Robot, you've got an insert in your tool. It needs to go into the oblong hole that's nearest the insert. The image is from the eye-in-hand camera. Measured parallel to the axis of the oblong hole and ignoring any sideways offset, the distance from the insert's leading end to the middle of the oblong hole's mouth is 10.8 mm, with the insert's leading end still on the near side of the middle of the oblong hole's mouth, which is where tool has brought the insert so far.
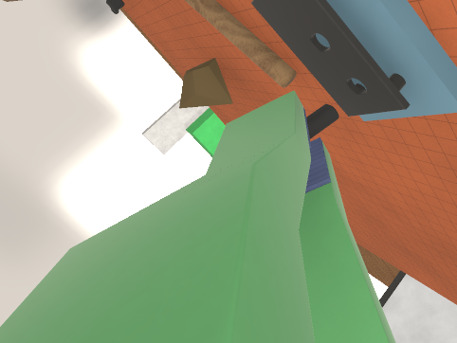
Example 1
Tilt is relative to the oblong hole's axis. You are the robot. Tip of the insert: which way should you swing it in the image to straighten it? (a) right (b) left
b

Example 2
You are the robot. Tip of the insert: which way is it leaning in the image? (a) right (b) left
a

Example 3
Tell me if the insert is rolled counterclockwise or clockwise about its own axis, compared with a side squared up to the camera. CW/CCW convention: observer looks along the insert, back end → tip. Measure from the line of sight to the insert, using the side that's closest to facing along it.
clockwise

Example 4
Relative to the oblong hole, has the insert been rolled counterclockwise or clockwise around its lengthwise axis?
clockwise

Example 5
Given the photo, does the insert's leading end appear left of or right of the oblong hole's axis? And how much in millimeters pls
left, 0.3 mm

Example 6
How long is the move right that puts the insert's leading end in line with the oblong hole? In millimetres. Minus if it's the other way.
0.3
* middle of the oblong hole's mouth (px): x=356, y=86
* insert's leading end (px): x=332, y=110
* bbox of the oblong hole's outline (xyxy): [346, 78, 366, 94]
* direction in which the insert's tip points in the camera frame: [0.80, -0.56, 0.19]
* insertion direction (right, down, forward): [0.66, -0.69, 0.29]
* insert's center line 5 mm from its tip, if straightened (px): x=322, y=122
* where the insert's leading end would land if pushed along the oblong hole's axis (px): x=354, y=87
